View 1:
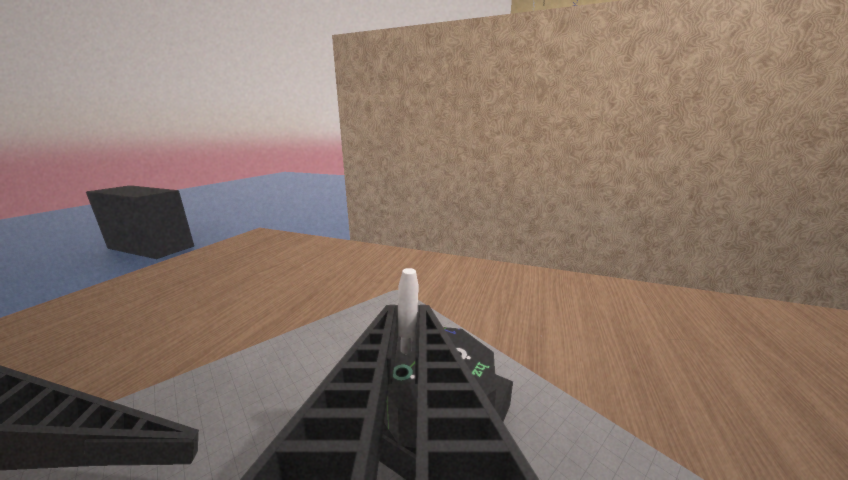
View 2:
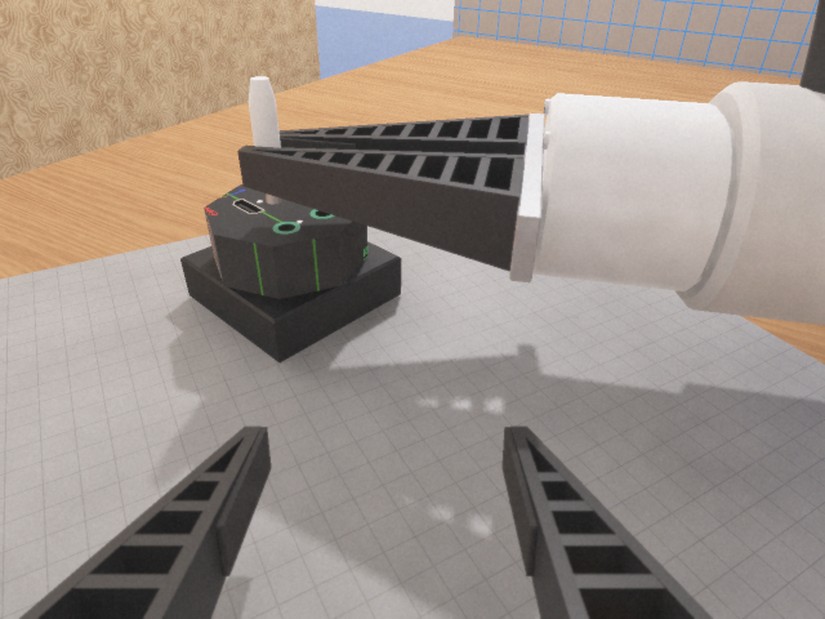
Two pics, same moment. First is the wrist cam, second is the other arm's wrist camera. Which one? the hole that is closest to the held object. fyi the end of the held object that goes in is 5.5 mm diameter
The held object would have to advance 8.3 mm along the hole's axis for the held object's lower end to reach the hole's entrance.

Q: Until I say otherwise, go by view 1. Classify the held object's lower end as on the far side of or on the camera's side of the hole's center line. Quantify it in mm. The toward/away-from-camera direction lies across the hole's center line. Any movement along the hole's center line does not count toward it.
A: 4.3 mm to the far side
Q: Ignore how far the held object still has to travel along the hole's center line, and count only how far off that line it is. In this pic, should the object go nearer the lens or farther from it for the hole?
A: Nearer
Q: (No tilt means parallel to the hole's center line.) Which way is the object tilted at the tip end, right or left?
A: Left
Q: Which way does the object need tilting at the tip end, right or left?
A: Right
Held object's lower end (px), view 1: (406,351)
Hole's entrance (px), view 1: (402,372)
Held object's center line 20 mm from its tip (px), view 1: (407,315)
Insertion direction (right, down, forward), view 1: [0.00, 0.94, 0.35]
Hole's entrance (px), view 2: (286,227)
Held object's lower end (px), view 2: (274,203)
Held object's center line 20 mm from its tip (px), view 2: (267,148)
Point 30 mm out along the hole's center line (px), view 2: (276,147)
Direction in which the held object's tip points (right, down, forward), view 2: [-0.02, 0.85, 0.52]
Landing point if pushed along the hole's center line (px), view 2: (276,224)
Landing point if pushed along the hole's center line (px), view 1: (406,365)
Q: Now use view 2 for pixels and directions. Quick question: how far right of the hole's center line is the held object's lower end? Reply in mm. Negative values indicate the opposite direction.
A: -3.3
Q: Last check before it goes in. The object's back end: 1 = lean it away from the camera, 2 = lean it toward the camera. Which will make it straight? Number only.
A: 2
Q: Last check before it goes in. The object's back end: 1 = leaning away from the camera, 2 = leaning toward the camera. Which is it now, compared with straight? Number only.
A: 1
